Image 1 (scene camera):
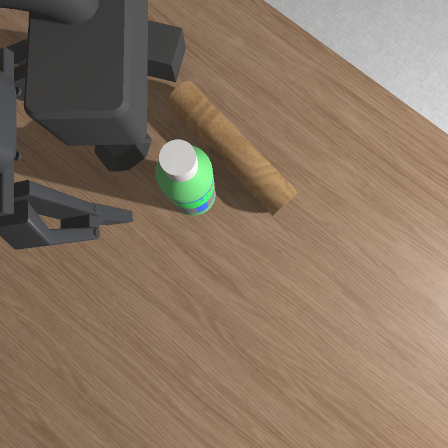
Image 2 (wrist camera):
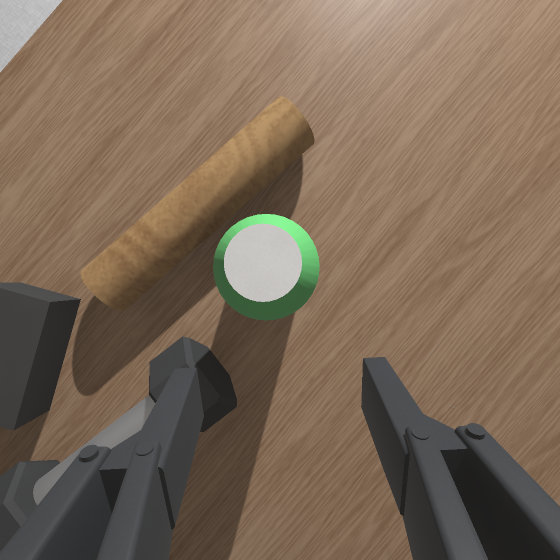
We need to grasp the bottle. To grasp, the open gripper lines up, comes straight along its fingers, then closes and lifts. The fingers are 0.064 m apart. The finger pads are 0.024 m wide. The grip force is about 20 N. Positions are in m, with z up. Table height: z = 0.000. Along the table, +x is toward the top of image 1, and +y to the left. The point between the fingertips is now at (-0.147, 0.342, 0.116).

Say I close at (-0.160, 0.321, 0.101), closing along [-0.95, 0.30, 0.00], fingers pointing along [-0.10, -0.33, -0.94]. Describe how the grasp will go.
A finger hits the bottle on the way in.
